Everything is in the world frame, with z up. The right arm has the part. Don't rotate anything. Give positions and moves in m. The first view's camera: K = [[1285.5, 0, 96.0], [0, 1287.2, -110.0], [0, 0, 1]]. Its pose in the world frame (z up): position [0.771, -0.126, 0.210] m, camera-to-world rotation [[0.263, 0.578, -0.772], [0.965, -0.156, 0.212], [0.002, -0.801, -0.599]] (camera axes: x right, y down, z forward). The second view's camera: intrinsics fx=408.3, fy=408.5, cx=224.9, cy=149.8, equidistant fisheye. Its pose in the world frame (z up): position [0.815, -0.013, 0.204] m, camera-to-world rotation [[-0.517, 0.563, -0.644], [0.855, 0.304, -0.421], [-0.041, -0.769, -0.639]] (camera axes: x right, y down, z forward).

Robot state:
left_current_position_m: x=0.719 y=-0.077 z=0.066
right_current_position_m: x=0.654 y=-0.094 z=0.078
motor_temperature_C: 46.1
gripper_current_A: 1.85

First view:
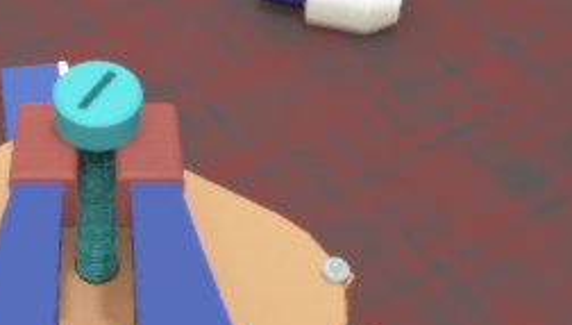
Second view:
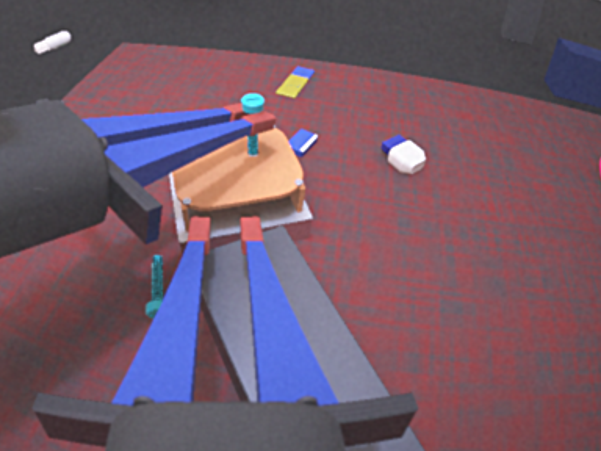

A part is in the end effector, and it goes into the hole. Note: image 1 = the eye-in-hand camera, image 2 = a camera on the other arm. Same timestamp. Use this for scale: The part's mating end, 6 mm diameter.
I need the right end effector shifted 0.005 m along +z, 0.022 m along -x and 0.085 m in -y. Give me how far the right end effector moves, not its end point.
x=-0.022 y=-0.085 z=0.005
